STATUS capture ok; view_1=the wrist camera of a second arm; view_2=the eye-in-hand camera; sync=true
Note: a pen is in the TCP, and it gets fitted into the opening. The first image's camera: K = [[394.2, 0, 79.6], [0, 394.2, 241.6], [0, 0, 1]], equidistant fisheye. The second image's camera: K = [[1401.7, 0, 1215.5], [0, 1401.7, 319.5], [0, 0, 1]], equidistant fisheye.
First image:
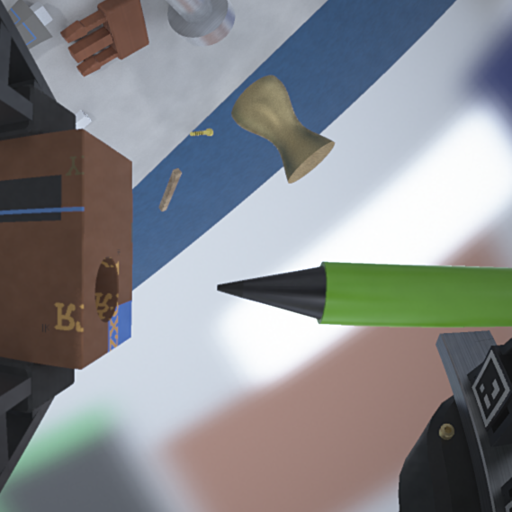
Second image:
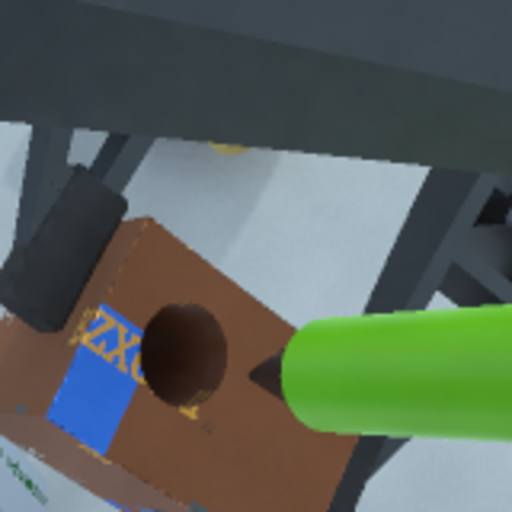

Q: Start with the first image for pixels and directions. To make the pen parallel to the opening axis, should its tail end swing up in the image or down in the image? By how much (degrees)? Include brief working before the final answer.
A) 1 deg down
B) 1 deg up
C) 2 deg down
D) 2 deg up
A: Leading end at (217, 287)
30 mm back along its center line: (406, 295)
If it were straight, that would be at (407, 288)
The difference has a component of 7.6 px down in the image
At about 6.85 px/mm, that's 7.6 / 6.85 = 1.1 mm
Its tail end leans asin(1.1 / 30) = 2° that way, so its leading end points up in the image
Answer: D
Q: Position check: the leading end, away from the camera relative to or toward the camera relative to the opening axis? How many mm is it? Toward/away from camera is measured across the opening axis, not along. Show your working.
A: The first image: leading end at (217, 287), opening at (107, 289)
The second image: leading end at (252, 375), opening at (184, 354)
Let g be the gap along the axis, d the offset away from the first image's camera, and s the offset downward in the first image
s ≈ -0.9 mm
In the first image it looks 16.3 mm out along the axis: 0.93 g + 0.36 d = 16.3
In the second image it looks 1.8 mm across the axis (down is positive): 0.8 d - 0.6 s = 1.8
Solving: g = 16.9 mm, d = 1.6 mm
Answer: Away, 1.6 mm
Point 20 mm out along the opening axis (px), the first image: (237, 293)
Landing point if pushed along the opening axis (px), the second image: (181, 373)
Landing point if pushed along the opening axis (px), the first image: (111, 284)
